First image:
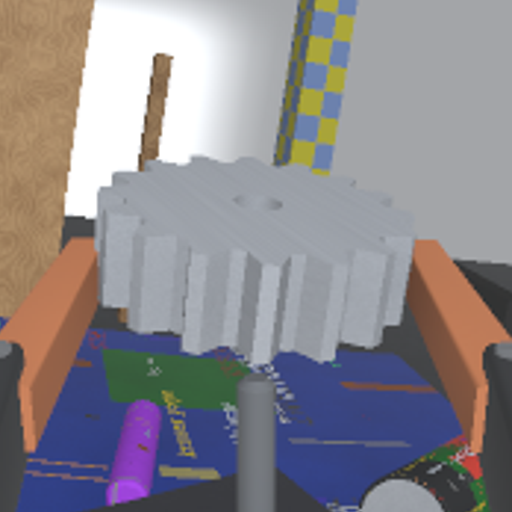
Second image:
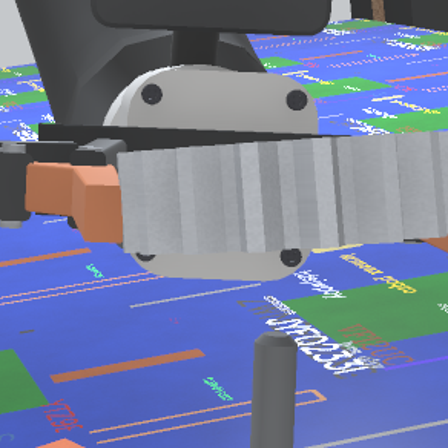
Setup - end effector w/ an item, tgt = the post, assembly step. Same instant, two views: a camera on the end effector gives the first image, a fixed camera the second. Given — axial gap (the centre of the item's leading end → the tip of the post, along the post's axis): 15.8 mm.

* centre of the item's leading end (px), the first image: (248, 288)
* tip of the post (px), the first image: (256, 377)
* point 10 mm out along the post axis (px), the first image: (256, 325)
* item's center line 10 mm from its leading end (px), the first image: (254, 235)
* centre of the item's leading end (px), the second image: (291, 241)
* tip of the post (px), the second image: (276, 334)
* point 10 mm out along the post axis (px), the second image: (278, 273)
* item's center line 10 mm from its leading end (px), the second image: (286, 179)
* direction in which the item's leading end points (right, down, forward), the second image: [0.07, 0.99, -0.09]
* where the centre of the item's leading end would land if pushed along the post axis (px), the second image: (287, 338)
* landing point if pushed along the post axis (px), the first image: (248, 370)
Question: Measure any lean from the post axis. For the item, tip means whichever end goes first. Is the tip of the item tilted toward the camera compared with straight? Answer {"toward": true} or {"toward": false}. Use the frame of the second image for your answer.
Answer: {"toward": true}
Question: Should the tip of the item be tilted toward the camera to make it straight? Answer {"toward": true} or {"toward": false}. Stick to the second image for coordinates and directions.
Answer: {"toward": false}
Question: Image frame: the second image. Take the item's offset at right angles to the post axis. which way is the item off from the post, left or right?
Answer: right
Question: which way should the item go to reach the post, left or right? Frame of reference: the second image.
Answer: left
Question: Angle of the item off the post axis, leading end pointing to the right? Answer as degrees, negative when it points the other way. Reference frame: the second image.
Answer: 6.7
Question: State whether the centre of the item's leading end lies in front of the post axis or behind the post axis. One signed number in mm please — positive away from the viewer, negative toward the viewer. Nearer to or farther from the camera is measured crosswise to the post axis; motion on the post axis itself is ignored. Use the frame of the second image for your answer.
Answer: -3
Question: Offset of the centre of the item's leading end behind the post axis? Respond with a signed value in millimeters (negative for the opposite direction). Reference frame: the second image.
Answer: -3
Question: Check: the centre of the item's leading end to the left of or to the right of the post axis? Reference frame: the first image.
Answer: left
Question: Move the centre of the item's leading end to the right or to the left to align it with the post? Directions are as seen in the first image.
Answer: right
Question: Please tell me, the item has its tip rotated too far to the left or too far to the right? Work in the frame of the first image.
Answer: Too far to the left.
